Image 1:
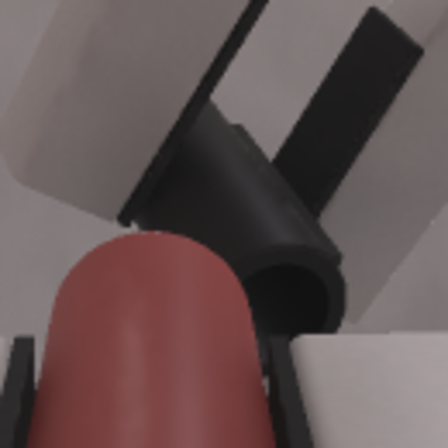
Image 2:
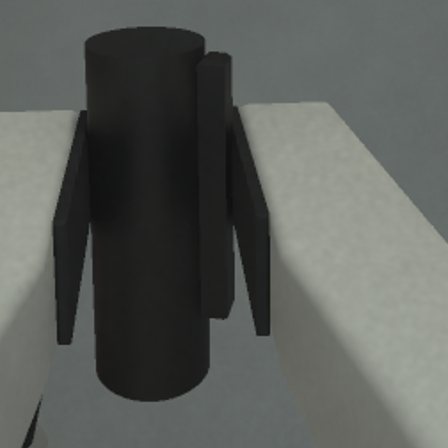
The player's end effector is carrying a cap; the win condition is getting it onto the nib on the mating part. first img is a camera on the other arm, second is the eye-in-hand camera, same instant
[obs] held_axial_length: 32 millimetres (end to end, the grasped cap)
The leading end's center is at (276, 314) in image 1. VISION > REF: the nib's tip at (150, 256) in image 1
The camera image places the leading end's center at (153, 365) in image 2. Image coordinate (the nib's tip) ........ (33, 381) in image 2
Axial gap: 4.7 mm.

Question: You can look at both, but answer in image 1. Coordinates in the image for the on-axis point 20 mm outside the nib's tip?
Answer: (150, 184)
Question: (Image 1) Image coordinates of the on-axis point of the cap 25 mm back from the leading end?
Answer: (174, 159)
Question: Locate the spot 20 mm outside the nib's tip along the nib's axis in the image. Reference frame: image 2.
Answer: (101, 186)
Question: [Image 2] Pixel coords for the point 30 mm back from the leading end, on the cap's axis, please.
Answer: (145, 63)
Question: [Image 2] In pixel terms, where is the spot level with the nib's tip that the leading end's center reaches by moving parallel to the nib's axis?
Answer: (137, 409)
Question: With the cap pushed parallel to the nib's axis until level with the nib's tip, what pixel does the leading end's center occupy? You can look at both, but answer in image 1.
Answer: (281, 336)
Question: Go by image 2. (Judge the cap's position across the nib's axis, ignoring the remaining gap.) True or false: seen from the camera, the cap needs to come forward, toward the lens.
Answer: True
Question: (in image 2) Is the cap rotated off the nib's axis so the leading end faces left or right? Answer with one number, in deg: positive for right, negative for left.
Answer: 20
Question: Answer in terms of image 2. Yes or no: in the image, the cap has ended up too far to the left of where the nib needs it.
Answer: No
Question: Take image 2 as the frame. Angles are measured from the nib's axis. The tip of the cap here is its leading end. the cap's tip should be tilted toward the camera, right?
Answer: yes
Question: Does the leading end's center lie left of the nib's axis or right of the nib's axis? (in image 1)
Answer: Right
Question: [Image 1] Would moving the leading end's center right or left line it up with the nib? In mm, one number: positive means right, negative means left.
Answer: -8.0
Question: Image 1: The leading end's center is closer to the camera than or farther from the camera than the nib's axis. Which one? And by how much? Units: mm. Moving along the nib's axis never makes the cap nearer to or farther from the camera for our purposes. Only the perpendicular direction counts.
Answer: Farther, 6.7 mm
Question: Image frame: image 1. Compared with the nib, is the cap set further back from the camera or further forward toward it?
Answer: Further back
